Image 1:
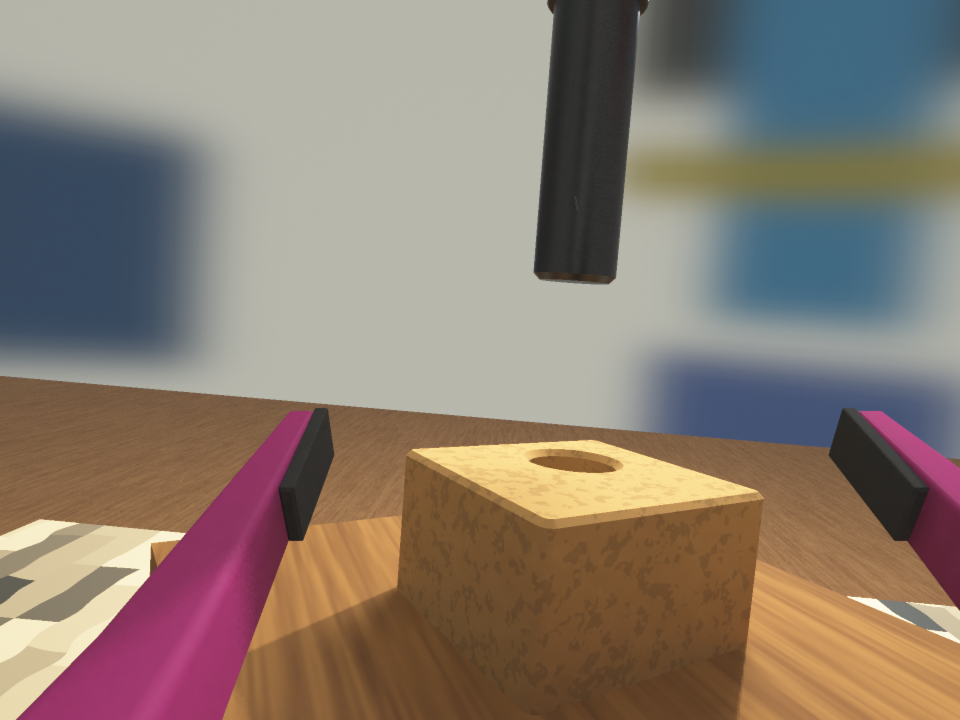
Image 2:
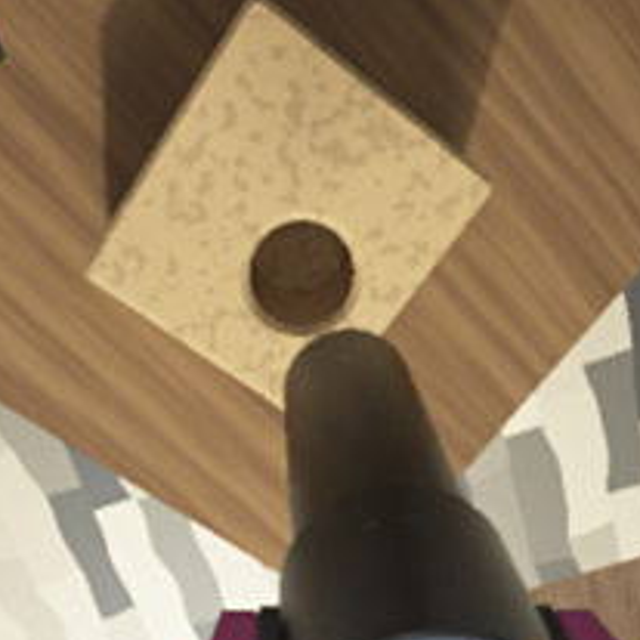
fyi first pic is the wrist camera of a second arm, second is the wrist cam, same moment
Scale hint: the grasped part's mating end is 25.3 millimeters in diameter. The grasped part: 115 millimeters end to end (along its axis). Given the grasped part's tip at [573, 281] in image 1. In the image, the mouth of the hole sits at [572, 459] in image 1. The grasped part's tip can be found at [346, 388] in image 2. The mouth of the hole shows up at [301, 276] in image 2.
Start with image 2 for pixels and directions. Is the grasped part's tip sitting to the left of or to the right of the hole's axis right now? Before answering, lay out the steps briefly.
Tip at [346, 388], hole at [301, 276]
Gap along the axis ≈ 52.7 mm
Pushed straight in, it lands at [330, 316]
Its miss has a component of 29.7 px right
Scale that way ≈ 4.12 px/mm
Offset = 29.7 / 4.12 = 7.2 mm
So: right

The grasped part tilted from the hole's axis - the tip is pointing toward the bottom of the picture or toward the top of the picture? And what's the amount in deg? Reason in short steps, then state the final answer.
Tip at [346, 388]
50 mm back along its center line: [370, 490]
If it were straight, that would be at [370, 495]
The difference has a component of 5.4 px toward the top of the picture
At about 5.9 px/mm, that's 5.4 / 5.9 = 0.9 mm
Its back end leans asin(0.9 / 50) = 1° that way, so its tip points toward the bottom of the picture
So: 1° down

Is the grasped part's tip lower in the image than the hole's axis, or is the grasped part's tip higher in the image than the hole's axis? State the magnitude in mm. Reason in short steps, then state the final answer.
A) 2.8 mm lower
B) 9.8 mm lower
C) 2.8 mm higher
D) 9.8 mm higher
Tip at [346, 388], hole at [301, 276]
Gap along the axis ≈ 52.7 mm
Pushed straight in, it lands at [330, 316]
Its miss has a component of 40.4 px toward the bottom of the picture
Scale that way ≈ 4.11 px/mm
Offset = 40.4 / 4.11 = 9.8 mm
So: B
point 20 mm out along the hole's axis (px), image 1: [578, 392]
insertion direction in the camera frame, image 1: [-0.08, 0.99, 0.08]
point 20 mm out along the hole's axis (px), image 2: [304, 297]
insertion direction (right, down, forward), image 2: [0.00, -0.46, 0.89]
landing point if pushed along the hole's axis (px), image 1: [558, 450]
